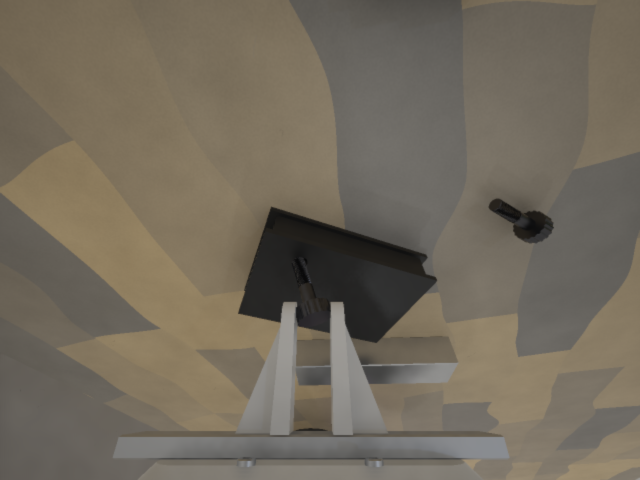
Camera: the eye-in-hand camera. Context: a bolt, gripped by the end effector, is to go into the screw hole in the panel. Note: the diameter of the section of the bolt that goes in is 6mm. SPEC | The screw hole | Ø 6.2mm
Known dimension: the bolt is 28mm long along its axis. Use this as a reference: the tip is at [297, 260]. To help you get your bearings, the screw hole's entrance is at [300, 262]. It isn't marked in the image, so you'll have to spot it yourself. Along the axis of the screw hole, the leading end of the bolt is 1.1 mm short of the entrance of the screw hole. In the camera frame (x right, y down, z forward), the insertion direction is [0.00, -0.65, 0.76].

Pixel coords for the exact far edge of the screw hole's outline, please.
[300, 266]
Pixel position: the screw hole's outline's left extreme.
[294, 261]
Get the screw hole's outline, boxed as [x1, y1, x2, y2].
[294, 257, 307, 266]
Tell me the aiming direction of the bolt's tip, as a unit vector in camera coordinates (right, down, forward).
[-0.29, -0.77, 0.57]
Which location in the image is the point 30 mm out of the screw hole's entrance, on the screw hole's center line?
[296, 318]
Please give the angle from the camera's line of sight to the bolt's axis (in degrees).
57.6 degrees
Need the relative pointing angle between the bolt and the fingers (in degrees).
18.1 degrees
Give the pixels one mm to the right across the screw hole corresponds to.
2.2
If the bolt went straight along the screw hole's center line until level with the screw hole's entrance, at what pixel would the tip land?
[297, 258]
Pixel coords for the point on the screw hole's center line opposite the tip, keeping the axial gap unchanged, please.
[300, 263]
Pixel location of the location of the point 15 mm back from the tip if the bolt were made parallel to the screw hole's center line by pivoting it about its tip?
[295, 286]
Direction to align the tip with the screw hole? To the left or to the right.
right
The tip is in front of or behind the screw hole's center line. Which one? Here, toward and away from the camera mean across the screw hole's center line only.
in front
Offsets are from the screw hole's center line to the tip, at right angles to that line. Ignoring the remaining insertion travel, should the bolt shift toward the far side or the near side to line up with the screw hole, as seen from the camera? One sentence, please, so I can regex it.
It should shift toward the far side.
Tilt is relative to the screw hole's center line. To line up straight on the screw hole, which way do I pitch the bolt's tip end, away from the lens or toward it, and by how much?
Away from the lens, 11.1°
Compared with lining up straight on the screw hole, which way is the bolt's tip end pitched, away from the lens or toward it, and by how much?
Toward the lens, 11.1°
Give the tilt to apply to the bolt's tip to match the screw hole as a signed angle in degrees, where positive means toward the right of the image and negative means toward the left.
+18.2°
